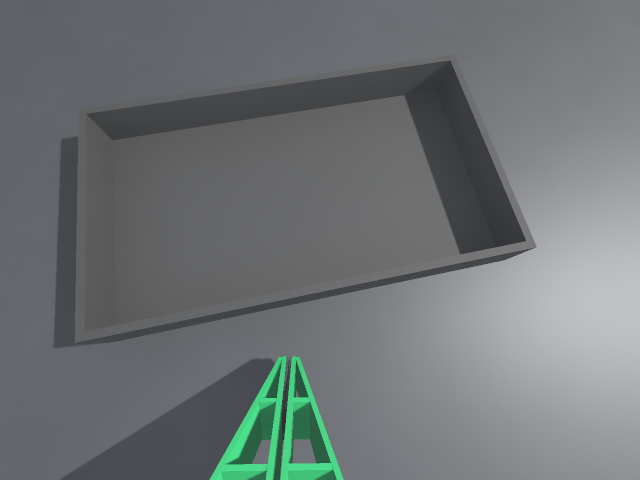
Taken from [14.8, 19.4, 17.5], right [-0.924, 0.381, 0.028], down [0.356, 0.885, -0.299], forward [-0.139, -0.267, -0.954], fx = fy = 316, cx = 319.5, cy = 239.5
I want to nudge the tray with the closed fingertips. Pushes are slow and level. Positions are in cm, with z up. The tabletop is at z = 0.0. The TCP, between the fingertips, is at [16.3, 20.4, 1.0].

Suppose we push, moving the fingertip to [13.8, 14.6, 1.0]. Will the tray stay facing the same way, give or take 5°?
Yes

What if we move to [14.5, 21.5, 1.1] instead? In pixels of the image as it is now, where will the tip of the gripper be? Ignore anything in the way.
[332, 379]
